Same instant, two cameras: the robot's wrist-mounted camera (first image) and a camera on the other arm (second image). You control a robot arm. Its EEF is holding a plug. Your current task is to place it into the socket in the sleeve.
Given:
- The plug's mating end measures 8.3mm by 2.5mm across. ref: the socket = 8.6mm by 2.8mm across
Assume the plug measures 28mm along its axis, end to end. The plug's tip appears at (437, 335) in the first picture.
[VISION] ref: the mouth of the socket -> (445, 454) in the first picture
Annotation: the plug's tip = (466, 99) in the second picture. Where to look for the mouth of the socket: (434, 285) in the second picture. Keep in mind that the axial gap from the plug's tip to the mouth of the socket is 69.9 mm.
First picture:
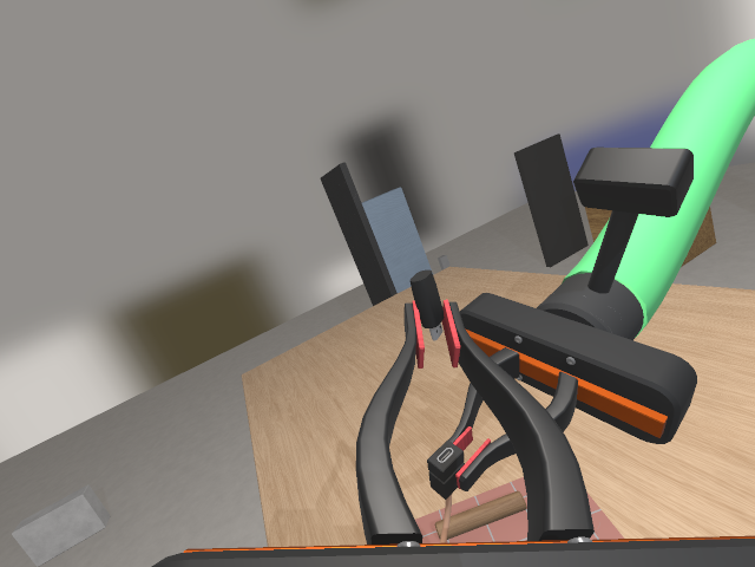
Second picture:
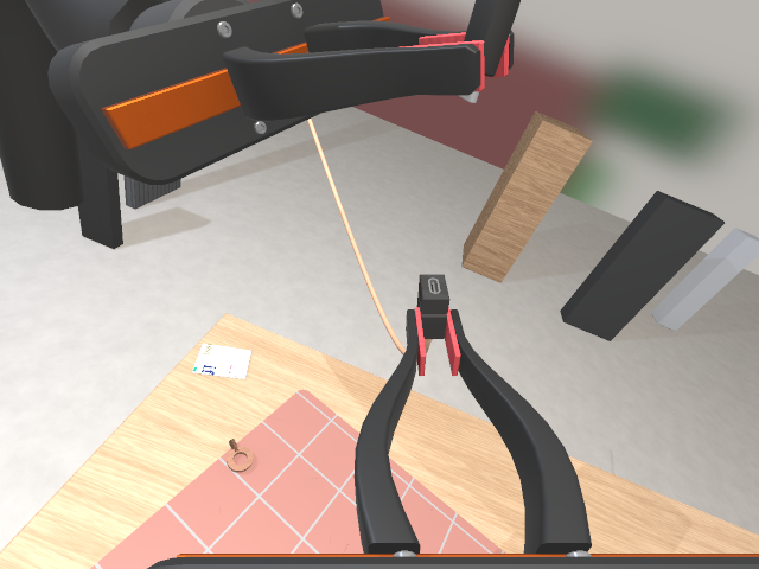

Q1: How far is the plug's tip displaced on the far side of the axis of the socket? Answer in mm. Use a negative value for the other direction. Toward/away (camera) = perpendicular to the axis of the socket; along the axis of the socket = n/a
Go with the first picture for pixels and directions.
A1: 4.9
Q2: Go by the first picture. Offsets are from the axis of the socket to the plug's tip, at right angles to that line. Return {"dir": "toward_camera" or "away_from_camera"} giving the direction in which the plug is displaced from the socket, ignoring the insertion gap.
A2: {"dir": "away_from_camera"}
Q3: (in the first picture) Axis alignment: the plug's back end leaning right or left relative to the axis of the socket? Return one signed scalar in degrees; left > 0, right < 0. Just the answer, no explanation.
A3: 9.2
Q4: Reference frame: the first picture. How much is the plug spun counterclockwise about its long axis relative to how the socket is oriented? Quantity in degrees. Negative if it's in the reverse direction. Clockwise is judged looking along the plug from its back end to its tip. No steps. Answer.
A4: 19.1
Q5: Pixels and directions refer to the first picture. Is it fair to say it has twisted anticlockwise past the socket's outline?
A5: Yes
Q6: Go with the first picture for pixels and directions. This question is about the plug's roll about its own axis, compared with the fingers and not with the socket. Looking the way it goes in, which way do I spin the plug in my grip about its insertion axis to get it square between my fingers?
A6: Counterclockwise
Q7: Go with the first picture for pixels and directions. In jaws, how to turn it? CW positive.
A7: -32.1°
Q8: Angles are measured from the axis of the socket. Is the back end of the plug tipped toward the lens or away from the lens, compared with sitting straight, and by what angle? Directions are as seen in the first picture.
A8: Away from the lens, 7.8°
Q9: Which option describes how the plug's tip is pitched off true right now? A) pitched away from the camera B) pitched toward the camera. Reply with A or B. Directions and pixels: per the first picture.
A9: B
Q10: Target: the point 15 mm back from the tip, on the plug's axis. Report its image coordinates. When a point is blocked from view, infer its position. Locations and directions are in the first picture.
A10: (429, 304)
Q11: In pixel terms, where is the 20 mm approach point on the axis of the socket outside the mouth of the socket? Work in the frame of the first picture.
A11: (442, 427)
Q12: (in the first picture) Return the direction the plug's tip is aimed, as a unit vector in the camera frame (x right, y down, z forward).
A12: [0.29, 0.90, 0.32]
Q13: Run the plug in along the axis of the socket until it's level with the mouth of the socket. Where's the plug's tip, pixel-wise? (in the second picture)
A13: (441, 293)
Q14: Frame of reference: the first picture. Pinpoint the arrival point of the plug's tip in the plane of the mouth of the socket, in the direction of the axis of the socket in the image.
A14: (448, 446)
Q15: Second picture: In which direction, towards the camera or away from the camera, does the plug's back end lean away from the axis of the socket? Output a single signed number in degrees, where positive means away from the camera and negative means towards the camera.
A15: 3.3
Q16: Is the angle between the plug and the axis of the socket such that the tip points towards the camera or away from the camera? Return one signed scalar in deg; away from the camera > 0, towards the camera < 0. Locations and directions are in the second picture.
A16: -3.3
